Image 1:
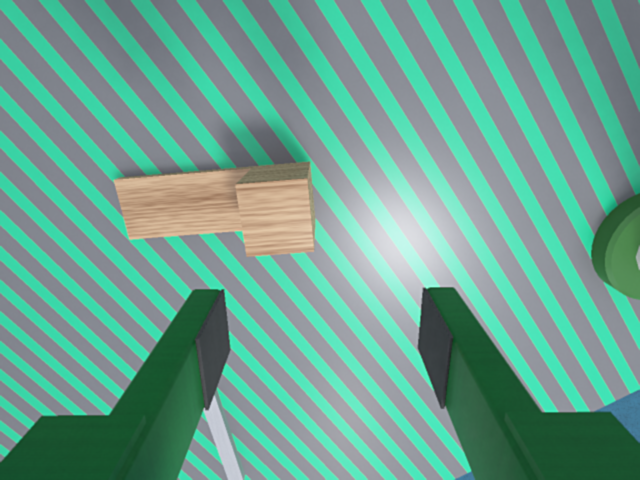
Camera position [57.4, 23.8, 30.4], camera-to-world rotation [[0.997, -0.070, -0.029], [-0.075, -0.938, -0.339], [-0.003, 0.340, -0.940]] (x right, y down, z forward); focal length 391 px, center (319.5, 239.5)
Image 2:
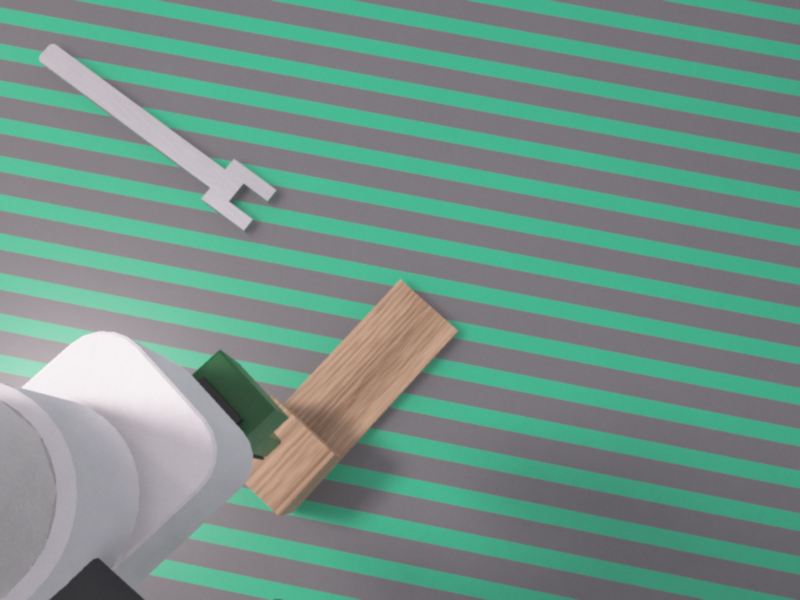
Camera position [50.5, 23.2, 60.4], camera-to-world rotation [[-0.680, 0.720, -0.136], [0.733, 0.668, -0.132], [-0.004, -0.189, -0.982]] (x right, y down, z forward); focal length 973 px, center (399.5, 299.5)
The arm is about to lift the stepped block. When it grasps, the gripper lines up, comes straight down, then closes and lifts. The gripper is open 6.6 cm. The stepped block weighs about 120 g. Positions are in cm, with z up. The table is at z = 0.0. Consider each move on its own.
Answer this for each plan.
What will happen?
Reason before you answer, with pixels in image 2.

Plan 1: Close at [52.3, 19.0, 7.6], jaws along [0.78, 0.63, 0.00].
Open fingertips: [317, 521] and [328, 396]
Their height above the table: 7.6 cm
Way in: clear.
Between the pads: nothing. They close 0.9 cm short of it.
Answer: The fingers miss it, and close on air.

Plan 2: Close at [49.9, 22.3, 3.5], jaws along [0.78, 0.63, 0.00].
Open fingertips: [395, 527] and [404, 411]
Their height above the table: 3.5 cm
Way in: clear.
Between the pads: nothing. They close 2.4 cm to the side of it.
Answer: The fingers miss it, and close on air.

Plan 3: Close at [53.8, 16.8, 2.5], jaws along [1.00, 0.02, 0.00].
Open fingertips: [246, 496] and [322, 411]
Their height above the table: 2.5 cm
Way in: clear.
The fingers overlap it by 4.3 cm from their tips.
Width at the pads: 4.4 cm
Once gripped, the pads press on it head-on.
Weight: about 120 g
Center of mass: [307, 431], 2.0 cm horizontally from the middle of where it's gripped
The pads can hold that.
Answer: It's held firmly, and lifts cleanly.

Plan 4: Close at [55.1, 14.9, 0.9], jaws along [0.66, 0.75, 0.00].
Open fingertips: [247, 395] and [255, 505]
Their height above the table: 0.9 cm
Way in: clear.
The fingers overlap it by 5.8 cm from their tips.
They meet a corner or a slope.
That's too steep for friction to hold.
Answer: It slips out as the fingers close.

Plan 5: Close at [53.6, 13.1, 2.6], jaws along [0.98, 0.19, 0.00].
Open fingertips: [211, 455] and [273, 361]
Their height above the table: 2.6 cm
Way in: clear.
The fingers overlap it by 4.2 cm from their tips.
They meet a corner or a slope.
That's too steep for friction to hold.
Answer: It slips out as the fingers close.
